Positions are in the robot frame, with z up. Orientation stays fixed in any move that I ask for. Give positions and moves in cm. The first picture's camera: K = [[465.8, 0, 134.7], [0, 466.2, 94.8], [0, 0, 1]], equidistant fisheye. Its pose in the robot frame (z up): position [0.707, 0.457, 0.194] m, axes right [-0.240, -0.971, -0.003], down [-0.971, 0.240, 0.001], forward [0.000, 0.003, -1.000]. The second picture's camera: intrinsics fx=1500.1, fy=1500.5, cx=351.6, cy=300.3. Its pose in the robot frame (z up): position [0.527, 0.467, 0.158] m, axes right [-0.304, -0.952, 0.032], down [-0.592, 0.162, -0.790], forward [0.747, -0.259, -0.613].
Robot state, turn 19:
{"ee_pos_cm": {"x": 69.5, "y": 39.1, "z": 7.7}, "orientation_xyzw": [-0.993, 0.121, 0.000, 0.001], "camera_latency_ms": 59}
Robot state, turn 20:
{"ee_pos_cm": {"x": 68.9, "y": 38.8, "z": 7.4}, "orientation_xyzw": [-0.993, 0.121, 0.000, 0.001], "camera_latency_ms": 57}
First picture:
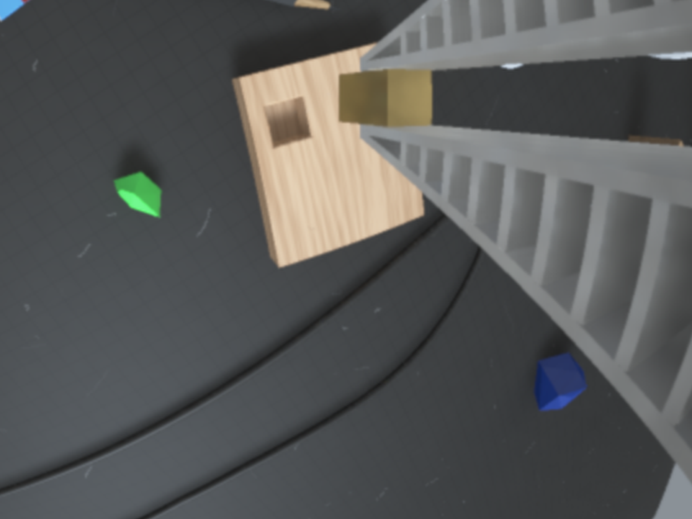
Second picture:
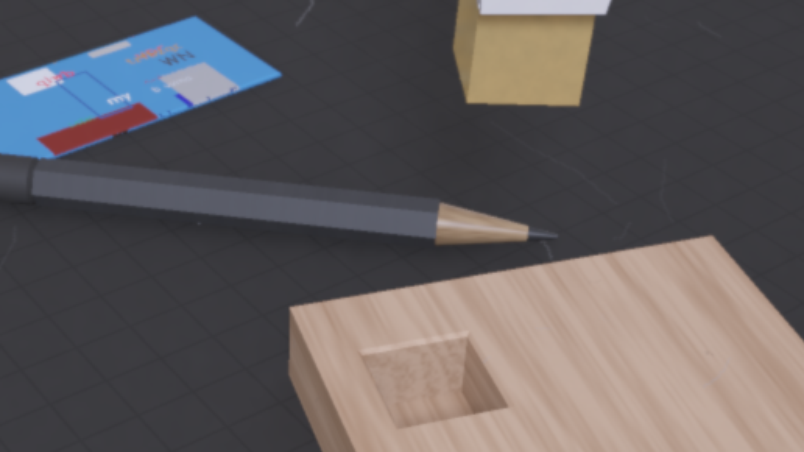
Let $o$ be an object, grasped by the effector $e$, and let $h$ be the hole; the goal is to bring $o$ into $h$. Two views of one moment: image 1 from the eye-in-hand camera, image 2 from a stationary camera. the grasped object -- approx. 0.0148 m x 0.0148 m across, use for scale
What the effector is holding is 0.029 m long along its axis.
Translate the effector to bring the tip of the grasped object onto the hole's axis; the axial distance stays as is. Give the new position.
{"x": 68.2, "y": 39.9, "z": 7.4}

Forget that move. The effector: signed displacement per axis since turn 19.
{"x": -0.6, "y": -0.3, "z": -0.3}

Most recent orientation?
[-0.993, 0.121, 0.000, 0.001]

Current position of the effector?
{"x": 68.9, "y": 38.8, "z": 7.4}
